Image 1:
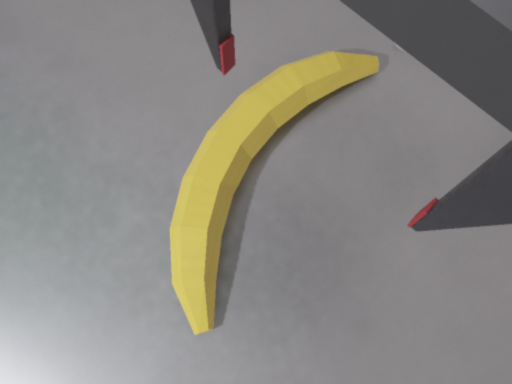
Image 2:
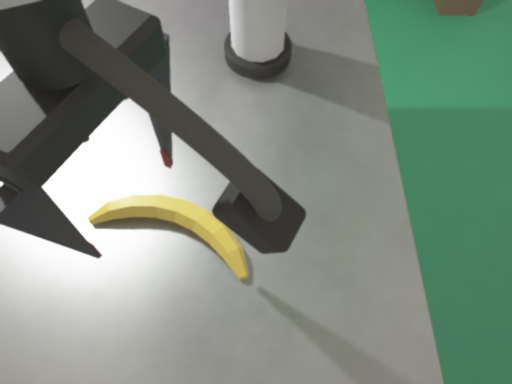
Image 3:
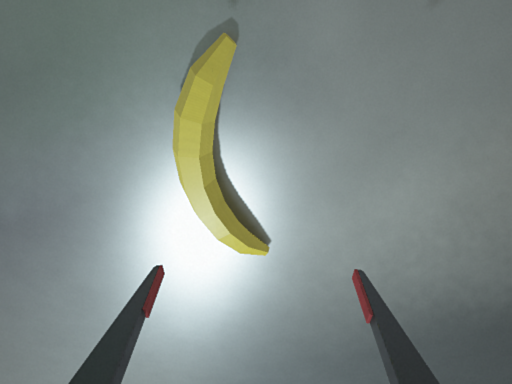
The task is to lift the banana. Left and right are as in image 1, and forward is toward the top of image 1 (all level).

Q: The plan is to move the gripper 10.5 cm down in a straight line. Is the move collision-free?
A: No
